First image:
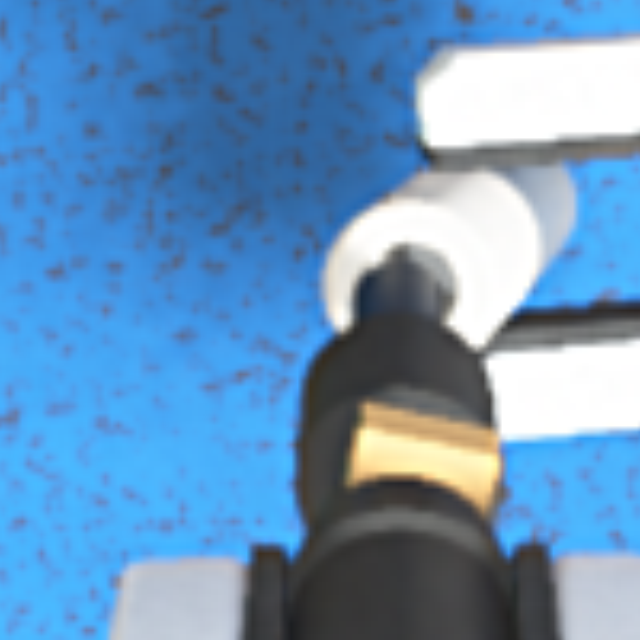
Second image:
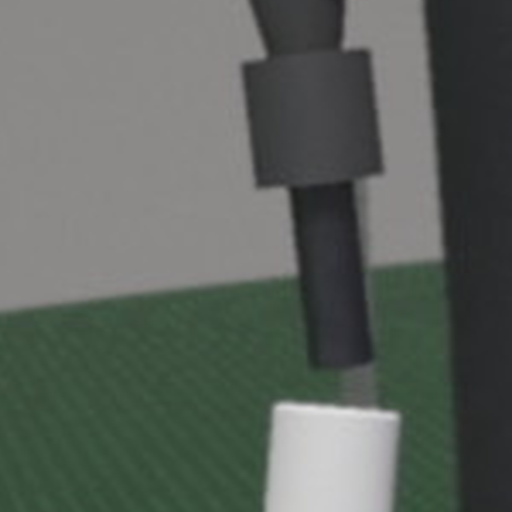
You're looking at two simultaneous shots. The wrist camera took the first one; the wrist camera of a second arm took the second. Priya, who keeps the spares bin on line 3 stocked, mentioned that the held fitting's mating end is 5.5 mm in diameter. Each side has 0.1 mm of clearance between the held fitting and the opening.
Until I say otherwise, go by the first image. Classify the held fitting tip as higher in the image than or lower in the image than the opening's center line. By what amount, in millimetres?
Higher, 0.1 mm

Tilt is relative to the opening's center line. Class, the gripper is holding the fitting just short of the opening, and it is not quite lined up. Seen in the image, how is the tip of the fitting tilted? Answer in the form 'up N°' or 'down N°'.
up 11°

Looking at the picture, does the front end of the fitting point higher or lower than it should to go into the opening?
higher

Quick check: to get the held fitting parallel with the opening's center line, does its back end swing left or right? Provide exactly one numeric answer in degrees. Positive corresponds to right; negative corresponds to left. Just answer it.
-11

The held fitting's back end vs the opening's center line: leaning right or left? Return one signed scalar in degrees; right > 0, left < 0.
11
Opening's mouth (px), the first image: (408, 290)
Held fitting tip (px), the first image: (397, 300)
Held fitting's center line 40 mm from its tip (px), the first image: (400, 617)
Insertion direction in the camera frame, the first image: [0.18, -0.21, 0.96]
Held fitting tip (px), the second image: (341, 364)
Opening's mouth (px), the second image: (337, 408)
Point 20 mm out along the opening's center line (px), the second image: (356, 171)
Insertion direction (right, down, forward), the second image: [-0.08, 0.99, 0.07]
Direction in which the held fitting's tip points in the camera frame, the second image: [0.12, 0.96, 0.25]
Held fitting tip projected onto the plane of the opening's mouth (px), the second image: (338, 408)
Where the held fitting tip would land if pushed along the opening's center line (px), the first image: (409, 289)
